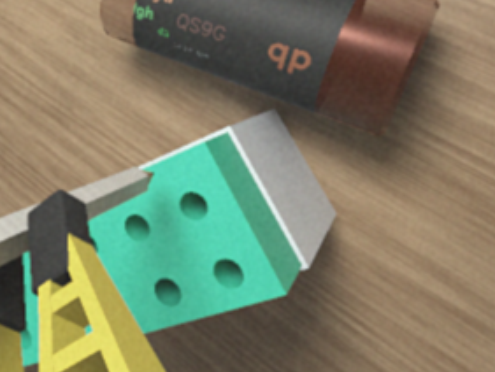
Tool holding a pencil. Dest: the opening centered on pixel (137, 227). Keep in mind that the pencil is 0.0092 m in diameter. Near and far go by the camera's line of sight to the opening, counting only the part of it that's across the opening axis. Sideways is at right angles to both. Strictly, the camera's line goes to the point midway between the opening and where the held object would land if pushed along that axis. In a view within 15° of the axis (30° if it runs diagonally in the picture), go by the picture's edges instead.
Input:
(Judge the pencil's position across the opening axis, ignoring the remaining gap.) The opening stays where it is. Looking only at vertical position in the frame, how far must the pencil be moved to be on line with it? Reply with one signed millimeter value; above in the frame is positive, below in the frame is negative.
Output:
-13 mm
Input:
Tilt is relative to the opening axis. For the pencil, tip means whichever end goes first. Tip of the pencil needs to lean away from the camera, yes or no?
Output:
No
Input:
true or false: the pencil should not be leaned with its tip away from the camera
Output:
true
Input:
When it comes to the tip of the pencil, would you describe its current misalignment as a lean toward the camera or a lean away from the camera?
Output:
Away
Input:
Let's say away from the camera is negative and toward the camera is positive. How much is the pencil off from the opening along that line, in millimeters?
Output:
+20 mm
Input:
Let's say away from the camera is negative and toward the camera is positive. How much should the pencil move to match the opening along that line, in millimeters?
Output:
-20 mm
